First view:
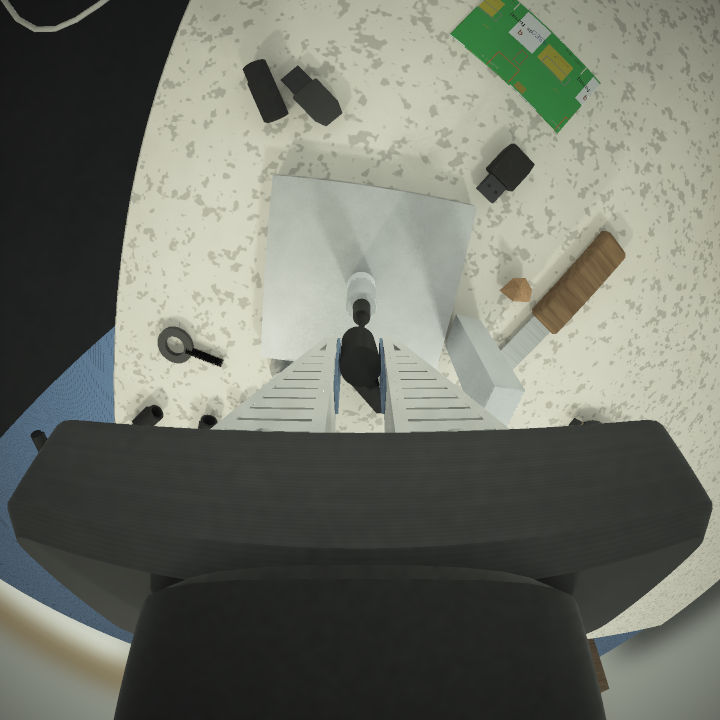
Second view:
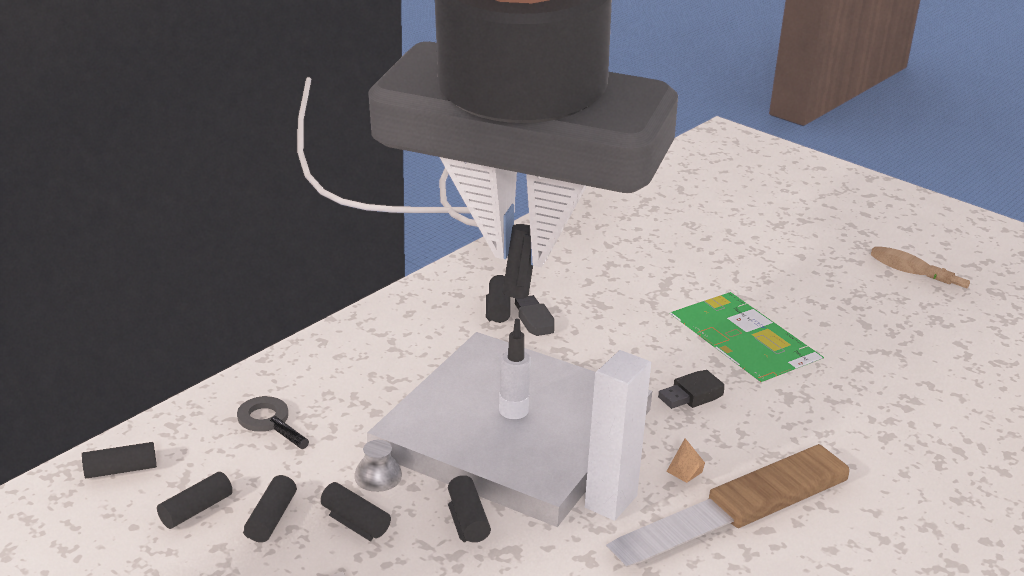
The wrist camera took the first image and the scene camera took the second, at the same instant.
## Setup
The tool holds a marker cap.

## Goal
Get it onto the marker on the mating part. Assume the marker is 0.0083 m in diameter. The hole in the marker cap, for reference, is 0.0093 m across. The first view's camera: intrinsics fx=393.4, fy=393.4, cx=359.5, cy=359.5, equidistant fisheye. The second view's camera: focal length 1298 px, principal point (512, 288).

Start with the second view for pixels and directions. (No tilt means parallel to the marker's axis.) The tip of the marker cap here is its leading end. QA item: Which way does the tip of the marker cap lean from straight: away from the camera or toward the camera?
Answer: The tip leans 13° toward the camera.

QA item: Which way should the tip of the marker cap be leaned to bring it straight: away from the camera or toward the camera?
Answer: The tip should be leaned 13° away from the camera.

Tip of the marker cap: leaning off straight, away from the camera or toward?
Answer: Toward

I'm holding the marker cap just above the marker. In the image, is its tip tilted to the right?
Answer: No

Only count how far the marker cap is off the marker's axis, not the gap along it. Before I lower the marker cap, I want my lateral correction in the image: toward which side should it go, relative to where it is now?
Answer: The right.
